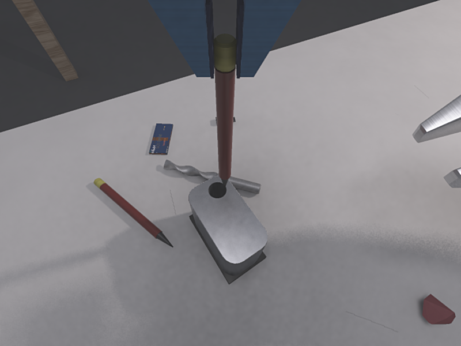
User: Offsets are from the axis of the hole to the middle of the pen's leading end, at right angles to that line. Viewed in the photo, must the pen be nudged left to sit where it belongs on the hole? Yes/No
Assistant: Yes

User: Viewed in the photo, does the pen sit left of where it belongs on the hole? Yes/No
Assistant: No
